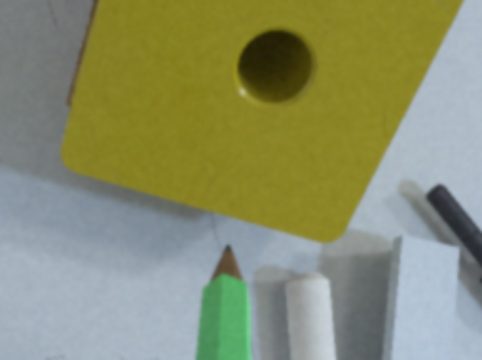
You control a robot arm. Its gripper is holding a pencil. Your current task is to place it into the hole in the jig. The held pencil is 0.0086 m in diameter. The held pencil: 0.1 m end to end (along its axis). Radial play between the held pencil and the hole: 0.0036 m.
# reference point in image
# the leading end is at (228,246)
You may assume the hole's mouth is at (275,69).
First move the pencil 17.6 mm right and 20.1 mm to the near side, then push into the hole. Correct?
No. Tilt the pencil's tail end 4 degrees right and 9 degrees to the far side, pivoting on its leading end. Then make that move, and push it straight in.

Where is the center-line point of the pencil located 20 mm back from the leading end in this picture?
(226,294)

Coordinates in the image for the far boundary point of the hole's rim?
(282,103)

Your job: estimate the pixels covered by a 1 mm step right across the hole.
4.8

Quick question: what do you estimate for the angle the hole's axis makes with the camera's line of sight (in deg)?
21

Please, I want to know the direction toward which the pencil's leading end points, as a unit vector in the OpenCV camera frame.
[0.04, -0.44, 0.90]

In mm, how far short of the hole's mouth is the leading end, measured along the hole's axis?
31.4 mm

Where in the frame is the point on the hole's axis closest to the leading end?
(298,129)

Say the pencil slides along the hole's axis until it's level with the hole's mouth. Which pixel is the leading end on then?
(217,173)
